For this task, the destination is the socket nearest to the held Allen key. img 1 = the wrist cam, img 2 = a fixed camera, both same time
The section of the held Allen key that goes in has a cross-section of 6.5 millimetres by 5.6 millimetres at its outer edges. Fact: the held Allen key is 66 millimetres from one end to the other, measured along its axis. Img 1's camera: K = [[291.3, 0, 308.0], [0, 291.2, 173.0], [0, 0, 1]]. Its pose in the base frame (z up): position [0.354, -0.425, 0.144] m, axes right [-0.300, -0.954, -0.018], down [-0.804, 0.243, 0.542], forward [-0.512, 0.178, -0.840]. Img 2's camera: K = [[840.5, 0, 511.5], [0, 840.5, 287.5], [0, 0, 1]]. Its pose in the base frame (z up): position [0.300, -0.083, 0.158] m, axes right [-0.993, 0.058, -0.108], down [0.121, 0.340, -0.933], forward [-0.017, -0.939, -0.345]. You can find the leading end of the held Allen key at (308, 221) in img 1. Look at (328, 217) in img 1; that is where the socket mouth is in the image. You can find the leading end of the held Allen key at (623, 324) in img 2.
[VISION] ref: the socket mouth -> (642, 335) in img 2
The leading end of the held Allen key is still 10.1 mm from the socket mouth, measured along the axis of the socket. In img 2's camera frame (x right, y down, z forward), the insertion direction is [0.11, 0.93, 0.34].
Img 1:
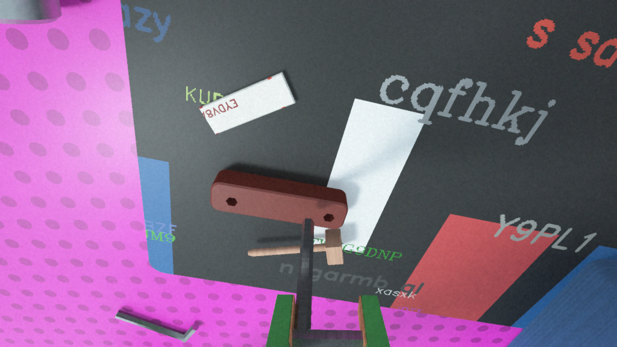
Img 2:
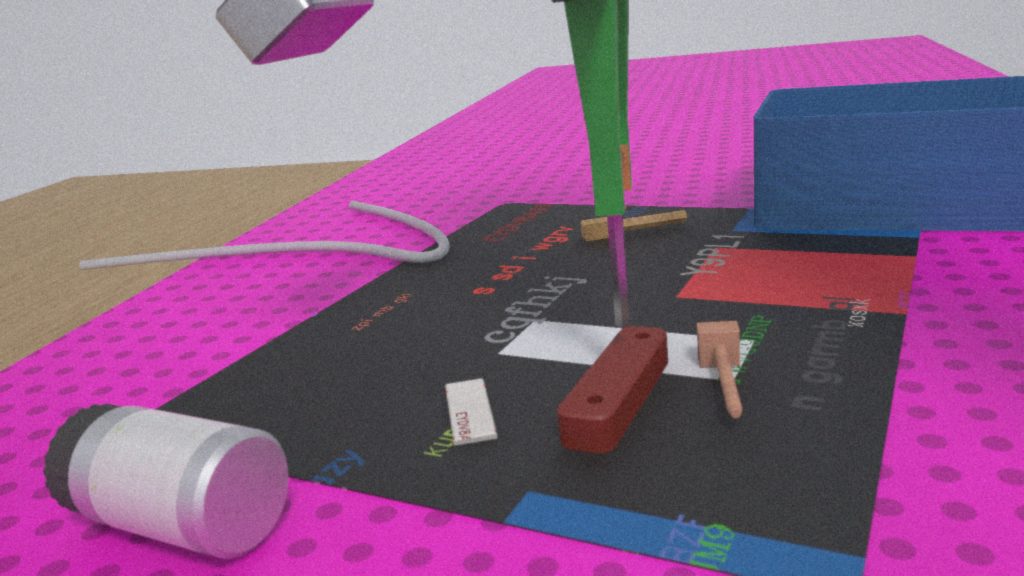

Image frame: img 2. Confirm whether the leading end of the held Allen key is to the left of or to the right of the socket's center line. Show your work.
Tip at (623, 324), socket at (642, 335)
Gap along the axis ≈ 10.1 mm
Pushed straight in, it lands at (624, 347)
Its miss has a component of 18.4 px left
Scale that way ≈ 2.48 px/mm
Offset = 18.4 / 2.48 = 7.4 mm
Answer: left
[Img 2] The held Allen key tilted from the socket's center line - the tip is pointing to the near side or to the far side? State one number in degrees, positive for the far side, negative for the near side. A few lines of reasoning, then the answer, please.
Tip at (623, 324)
30 mm back along its center line: (617, 254)
If it were straight, that would be at (618, 253)
The difference has a component of 0.5 px to the near side
At about 0.82 px/mm, that's 0.5 / 0.82 = 0.6 mm
Its back end leans asin(0.6 / 30) = 1° that way, so its tip points to the far side
Answer: 1
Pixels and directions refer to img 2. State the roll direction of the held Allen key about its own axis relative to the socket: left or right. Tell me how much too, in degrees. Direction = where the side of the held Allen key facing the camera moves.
right, 13°
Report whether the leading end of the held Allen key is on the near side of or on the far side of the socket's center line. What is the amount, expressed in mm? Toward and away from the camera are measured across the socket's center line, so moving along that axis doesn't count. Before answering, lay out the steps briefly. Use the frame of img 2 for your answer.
Img 2: tip at (623, 324), socket at (642, 335)
Img 1: tip at (308, 221), socket at (328, 217)
Let g be the gap along the axis, d the offset away from img 2's camera, and s the offset to the right in img 2
s ≈ -7.4 mm
In img 2 it looks 4.7 mm out along the axis: 0.91 g + 0.41 d = 4.7
In img 1 it looks -11.3 mm across the axis (right is positive): 1.0 d + 0.06 s = -11.3
Solving: g = 10.1 mm, d = -10.9 mm
Answer: near side, 10.9 mm
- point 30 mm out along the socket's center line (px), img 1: (331, 258)
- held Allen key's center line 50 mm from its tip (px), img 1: (303, 306)
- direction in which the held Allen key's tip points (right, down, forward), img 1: [0.04, -0.54, 0.84]
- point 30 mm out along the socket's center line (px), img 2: (638, 267)
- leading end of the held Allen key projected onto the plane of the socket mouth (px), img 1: (308, 209)
